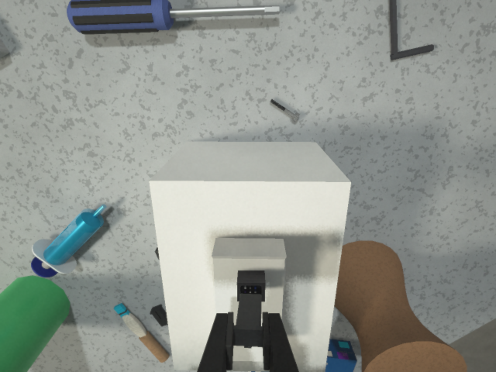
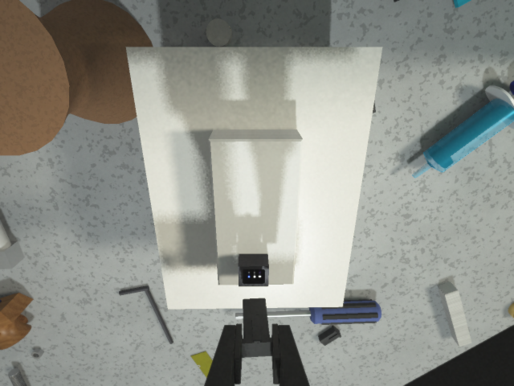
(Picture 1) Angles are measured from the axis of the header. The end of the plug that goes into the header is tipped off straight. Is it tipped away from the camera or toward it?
away
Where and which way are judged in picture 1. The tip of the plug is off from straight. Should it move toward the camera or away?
toward
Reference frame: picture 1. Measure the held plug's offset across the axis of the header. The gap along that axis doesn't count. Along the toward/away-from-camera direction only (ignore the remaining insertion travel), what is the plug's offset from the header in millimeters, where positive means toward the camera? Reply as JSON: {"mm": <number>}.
{"mm": 5.4}
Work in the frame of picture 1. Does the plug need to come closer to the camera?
No.
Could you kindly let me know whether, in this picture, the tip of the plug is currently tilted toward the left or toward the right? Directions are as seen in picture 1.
The tip is tilted toward the right.
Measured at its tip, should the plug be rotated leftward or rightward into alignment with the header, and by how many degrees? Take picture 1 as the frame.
Leftward, 3°
